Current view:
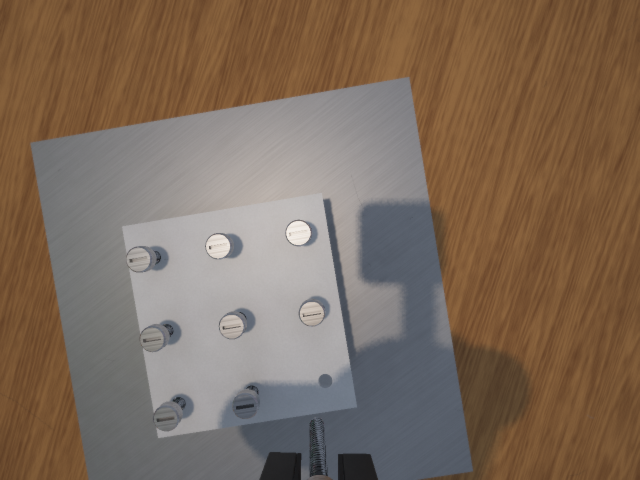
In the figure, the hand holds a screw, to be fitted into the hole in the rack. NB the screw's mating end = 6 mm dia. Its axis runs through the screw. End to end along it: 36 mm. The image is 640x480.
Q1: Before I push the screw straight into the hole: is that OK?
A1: No. Tilt the screw's tail end 3° to the left and 8° nearer to the camera, pivoting on its tip. Shift the screw 3 mm to the right and 6 mm nearer to the camera. Then push it straight in.
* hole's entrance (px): [325, 380]
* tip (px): [316, 423]
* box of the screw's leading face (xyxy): [309, 417, 324, 430]
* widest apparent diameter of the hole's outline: 14 px
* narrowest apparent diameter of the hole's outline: 14 px
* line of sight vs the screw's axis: 35°
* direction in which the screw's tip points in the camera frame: [-0.03, -0.15, 0.99]
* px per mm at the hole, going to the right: 2.2
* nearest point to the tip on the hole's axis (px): [325, 408]
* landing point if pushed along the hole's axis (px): [318, 394]
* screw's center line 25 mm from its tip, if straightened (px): [314, 463]
